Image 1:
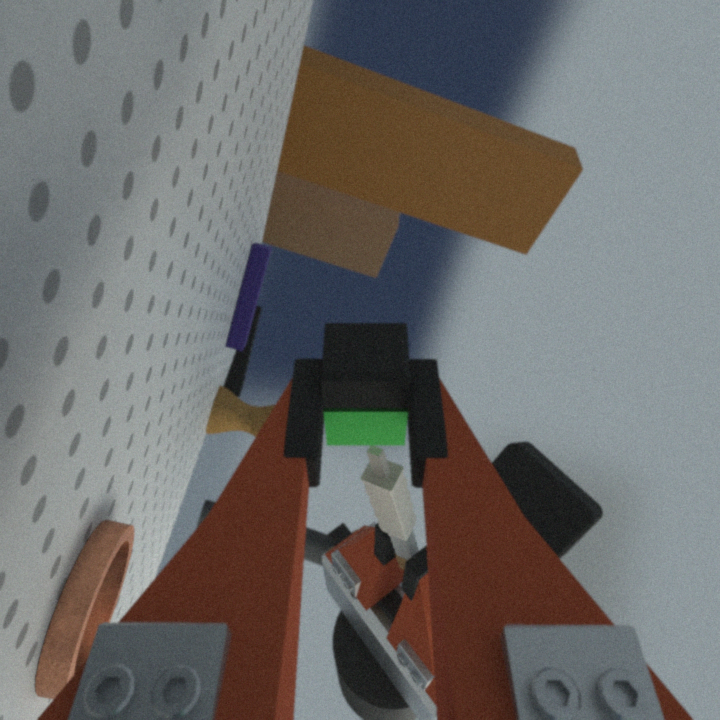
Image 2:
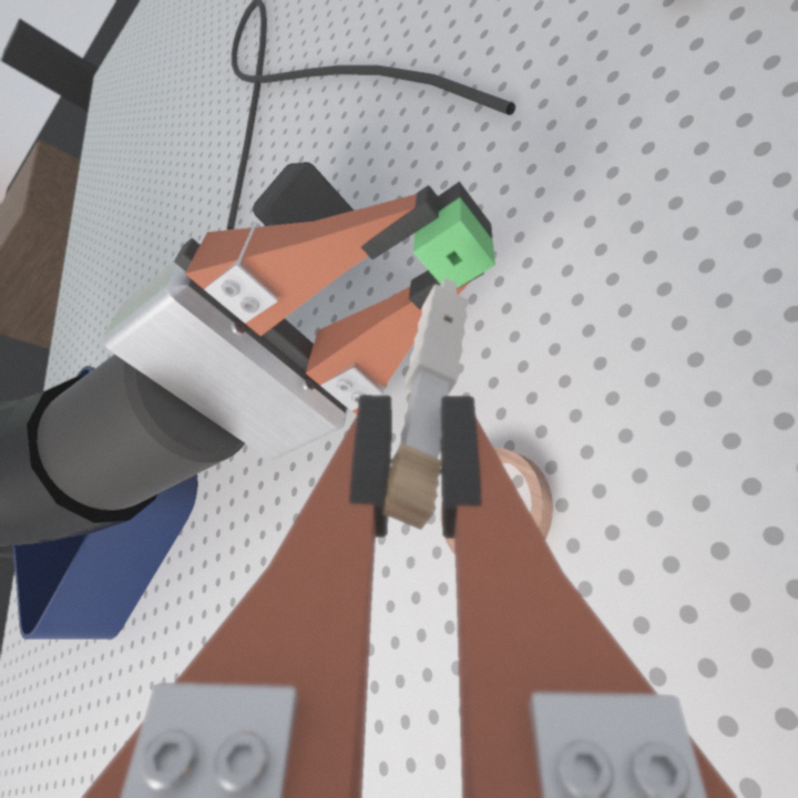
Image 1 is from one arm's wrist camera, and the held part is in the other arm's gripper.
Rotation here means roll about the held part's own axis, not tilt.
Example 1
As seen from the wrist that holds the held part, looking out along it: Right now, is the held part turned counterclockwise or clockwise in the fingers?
Clockwise
